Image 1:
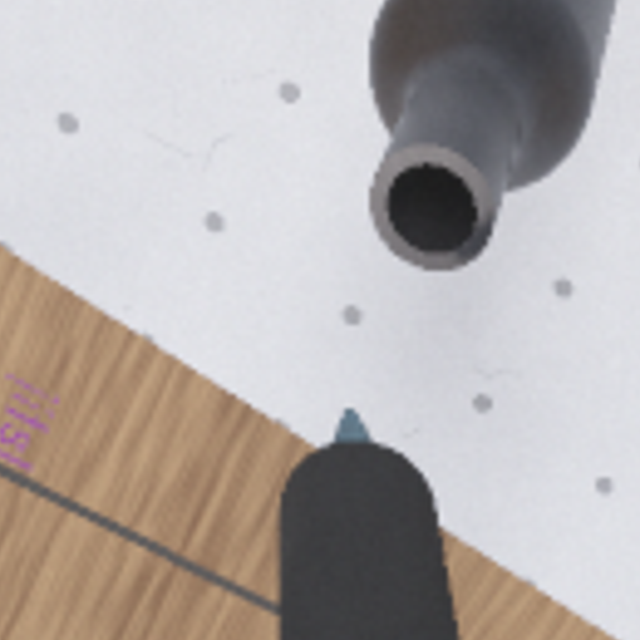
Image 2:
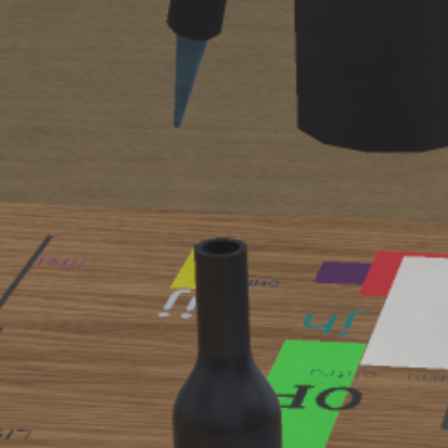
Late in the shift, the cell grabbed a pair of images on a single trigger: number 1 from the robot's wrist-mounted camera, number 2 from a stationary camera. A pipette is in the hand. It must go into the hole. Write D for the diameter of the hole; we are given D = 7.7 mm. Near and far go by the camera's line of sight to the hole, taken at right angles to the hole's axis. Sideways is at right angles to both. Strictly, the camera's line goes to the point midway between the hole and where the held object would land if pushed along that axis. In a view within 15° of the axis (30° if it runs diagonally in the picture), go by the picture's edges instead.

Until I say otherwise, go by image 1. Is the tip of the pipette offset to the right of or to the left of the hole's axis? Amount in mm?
0 mm

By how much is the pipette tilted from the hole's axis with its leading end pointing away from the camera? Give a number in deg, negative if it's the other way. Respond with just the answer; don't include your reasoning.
+12

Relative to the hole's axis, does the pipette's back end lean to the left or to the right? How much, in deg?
right, 7°

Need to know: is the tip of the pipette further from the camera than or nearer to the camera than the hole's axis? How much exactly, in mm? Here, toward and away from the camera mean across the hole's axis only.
further, 8 mm

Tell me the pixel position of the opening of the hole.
[432, 209]

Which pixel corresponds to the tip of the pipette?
[350, 416]

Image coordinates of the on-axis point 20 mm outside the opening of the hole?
[397, 302]

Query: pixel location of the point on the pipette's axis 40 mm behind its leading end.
[367, 617]

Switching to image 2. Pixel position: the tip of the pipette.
[176, 126]

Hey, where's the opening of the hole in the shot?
[220, 247]

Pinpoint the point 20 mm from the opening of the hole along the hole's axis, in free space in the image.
[217, 153]

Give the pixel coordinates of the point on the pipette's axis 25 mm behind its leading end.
[196, 12]

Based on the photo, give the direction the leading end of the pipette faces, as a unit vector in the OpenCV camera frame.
[-0.22, 0.84, 0.50]

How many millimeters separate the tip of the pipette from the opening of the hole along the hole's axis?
25 mm

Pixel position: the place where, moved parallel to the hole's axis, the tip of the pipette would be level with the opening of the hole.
[182, 246]

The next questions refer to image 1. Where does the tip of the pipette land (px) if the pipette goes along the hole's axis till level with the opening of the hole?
[398, 288]

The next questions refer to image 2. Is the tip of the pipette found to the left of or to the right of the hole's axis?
left

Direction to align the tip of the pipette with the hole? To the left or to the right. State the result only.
right
